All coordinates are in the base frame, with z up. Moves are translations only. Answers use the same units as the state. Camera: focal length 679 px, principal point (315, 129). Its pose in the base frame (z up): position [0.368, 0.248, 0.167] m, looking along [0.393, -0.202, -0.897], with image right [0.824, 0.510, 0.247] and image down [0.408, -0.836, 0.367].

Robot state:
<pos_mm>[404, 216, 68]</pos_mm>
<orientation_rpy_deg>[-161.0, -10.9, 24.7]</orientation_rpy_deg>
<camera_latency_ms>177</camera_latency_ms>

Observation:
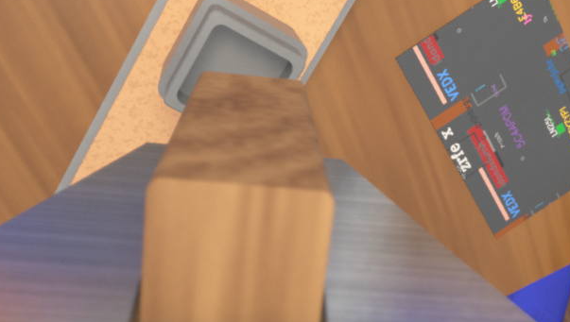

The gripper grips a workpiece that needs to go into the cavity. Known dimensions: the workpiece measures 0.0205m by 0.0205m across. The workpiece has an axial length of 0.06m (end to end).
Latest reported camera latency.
177 ms
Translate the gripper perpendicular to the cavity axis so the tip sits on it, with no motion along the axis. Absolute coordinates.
[403, 215, 68]
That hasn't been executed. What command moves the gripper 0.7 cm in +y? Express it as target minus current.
[0, 7, 0]
